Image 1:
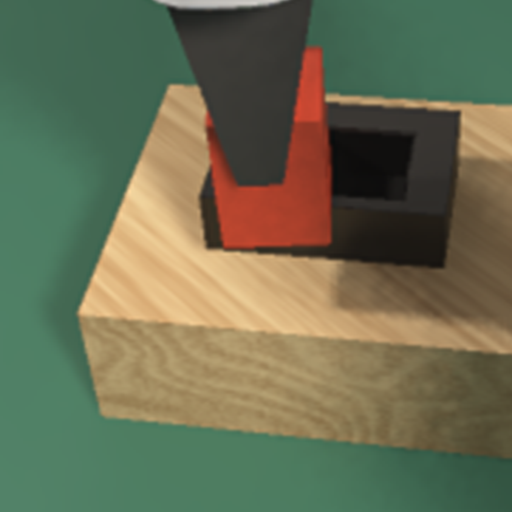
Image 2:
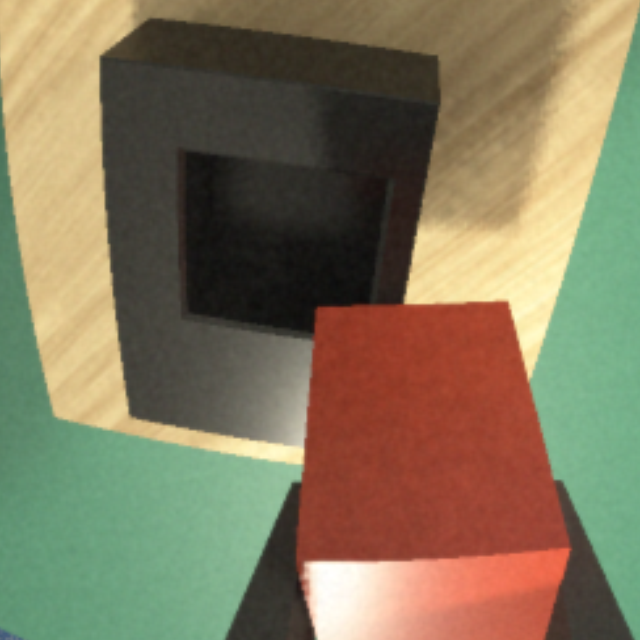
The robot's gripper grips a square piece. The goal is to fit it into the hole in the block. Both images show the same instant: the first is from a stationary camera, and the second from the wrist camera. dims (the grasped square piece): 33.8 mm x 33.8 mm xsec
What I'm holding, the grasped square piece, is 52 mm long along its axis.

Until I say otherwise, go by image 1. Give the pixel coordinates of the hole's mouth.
x=357, y=162

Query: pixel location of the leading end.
x=278, y=207

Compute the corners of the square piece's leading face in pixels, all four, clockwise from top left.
x=228, y=173, x=330, y=169, x=330, y=243, x=223, y=247

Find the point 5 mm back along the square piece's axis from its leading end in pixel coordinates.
x=277, y=196

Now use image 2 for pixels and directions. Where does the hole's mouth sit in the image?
x=277, y=255

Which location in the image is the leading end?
x=414, y=374

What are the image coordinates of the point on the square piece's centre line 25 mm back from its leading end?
x=422, y=476

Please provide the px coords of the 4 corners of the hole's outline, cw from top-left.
x=182, y=152, x=388, y=182, x=364, y=343, x=186, y=316

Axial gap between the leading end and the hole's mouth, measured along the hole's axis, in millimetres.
1.4 mm

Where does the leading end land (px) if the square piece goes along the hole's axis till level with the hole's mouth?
x=414, y=369

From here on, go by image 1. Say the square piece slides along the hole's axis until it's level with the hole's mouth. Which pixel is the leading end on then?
x=278, y=210

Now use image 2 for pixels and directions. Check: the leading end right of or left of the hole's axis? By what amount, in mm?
right, 27.4 mm

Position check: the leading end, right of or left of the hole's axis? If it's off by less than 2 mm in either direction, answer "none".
right

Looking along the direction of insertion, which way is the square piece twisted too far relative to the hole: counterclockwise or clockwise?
counterclockwise

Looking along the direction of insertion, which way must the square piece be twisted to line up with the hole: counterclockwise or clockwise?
clockwise

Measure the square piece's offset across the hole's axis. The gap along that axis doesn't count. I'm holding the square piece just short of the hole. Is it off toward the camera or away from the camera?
It's off away from the camera.

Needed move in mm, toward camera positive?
21.5 mm

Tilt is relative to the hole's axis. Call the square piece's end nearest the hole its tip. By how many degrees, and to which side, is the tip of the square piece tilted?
4° to the left

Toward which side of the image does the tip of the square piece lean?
Left
